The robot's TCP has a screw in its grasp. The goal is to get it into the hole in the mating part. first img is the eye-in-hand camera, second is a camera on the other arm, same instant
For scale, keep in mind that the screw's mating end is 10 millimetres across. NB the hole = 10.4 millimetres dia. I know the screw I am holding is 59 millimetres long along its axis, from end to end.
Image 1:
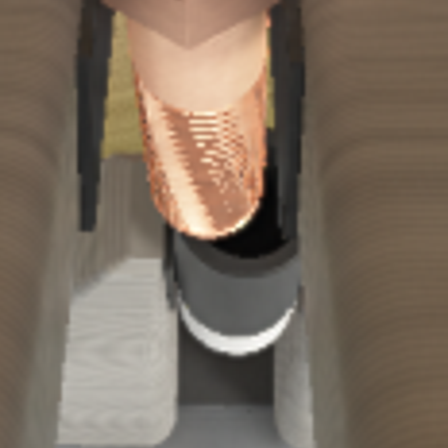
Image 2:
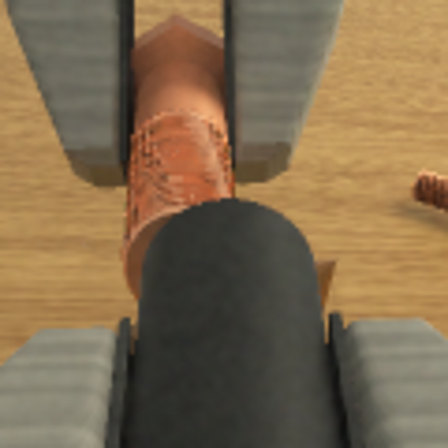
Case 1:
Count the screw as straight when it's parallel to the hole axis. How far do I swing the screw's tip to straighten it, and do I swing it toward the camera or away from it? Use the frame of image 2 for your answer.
5.2°, away from the camera
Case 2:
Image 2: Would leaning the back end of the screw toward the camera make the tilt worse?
No
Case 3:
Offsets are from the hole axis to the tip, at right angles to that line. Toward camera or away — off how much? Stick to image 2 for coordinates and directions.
0.7 mm away from the camera.
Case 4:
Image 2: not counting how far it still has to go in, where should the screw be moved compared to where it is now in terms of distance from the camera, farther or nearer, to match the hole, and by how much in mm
nearer, 0.7 mm
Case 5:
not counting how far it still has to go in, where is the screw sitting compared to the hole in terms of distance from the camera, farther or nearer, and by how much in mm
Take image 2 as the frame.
farther, 0.7 mm
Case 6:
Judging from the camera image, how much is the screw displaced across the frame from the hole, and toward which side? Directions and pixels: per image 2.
3.6 mm toward the left
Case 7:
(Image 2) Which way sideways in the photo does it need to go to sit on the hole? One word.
right
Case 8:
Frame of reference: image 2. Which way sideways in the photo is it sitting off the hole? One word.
left
